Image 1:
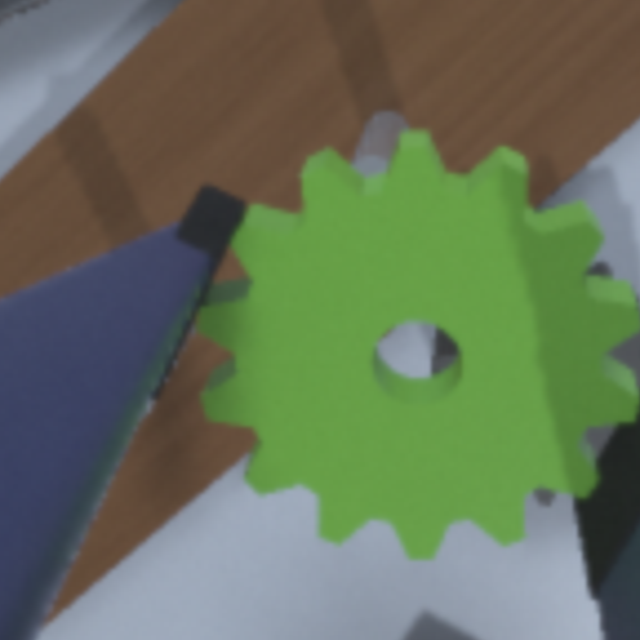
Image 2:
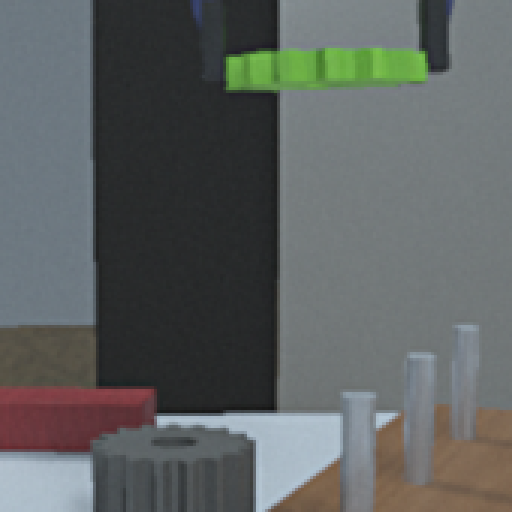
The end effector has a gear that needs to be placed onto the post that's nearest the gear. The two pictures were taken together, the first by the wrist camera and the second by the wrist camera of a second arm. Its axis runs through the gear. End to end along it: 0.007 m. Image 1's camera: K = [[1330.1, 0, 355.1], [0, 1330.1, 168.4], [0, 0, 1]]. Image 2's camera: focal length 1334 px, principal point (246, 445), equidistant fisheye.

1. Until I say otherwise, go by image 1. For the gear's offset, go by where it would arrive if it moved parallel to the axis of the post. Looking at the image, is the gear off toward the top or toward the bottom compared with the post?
It's off toward the top of the image.
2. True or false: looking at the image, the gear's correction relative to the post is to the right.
False
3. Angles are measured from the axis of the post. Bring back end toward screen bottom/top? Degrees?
Toward screen top, 2.4°
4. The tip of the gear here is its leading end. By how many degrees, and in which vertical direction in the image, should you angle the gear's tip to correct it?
2.4° down
